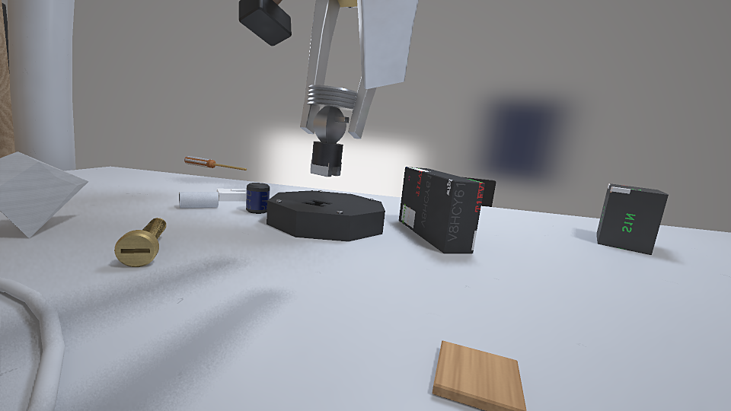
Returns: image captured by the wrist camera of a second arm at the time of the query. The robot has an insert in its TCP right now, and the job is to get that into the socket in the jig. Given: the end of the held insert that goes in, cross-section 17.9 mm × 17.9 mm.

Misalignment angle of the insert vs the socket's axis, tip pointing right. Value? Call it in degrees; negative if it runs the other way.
-1
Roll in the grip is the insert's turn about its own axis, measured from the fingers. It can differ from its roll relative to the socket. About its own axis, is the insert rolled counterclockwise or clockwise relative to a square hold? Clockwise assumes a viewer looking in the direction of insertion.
Clockwise
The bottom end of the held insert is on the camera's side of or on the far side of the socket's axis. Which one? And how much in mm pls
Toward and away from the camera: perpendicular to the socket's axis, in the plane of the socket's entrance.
Hard to tell from this view: somewhere between 13.0 mm to the camera's side and 5.0 mm to the far side. I'd look again from closer, or from another side.
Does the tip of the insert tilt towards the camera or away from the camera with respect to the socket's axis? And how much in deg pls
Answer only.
2 deg away
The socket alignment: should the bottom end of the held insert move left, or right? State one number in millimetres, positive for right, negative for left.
-4.8
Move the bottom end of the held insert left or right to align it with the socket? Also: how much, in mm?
4.8 mm left
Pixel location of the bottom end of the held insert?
(325, 174)
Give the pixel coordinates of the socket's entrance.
(317, 203)
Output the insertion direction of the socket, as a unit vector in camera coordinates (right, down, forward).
[-0.10, 0.98, 0.20]
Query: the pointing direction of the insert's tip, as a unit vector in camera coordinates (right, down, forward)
[-0.13, 0.97, 0.22]
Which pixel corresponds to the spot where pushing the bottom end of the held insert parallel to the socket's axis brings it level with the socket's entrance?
(323, 204)
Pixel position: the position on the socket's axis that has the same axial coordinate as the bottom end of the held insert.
(319, 173)
